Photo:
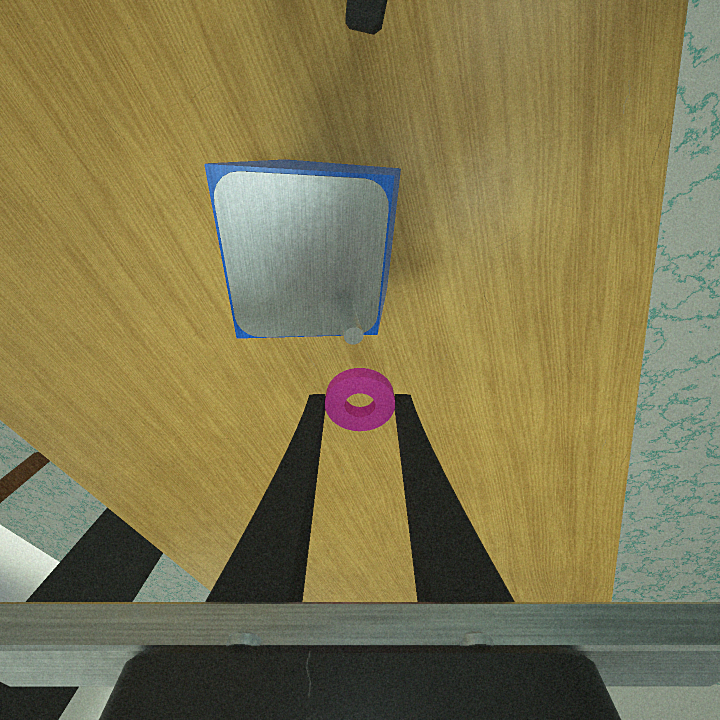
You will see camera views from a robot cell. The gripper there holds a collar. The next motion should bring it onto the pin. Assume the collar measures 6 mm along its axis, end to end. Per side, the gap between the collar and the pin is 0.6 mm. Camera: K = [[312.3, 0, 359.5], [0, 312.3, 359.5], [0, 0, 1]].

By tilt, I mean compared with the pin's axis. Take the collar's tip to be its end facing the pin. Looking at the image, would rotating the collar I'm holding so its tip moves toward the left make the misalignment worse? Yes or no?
No
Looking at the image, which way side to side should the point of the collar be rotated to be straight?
Left
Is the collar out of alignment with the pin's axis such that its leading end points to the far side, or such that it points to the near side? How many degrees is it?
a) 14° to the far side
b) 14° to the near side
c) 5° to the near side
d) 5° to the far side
d
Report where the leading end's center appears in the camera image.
[360, 395]
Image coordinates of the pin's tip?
[353, 336]
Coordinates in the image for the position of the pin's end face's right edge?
[363, 333]
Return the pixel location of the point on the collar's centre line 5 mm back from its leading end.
[360, 404]
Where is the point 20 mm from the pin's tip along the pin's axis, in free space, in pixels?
[360, 360]
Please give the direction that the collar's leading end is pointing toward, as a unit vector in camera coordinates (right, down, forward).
[0.00, -0.53, 0.85]
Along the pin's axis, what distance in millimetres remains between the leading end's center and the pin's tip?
41.2 mm
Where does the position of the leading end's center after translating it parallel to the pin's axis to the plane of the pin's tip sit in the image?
[345, 336]
